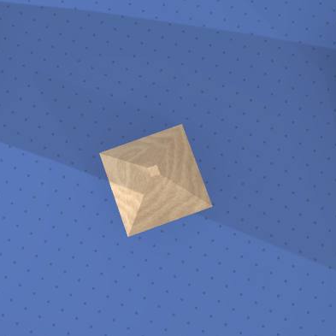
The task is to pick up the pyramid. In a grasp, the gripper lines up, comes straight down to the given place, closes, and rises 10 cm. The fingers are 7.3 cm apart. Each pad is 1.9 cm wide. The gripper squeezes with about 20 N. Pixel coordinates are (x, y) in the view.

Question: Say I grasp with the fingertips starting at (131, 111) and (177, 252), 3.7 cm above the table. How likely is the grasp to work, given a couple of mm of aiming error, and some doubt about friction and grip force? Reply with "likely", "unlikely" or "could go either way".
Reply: could go either way
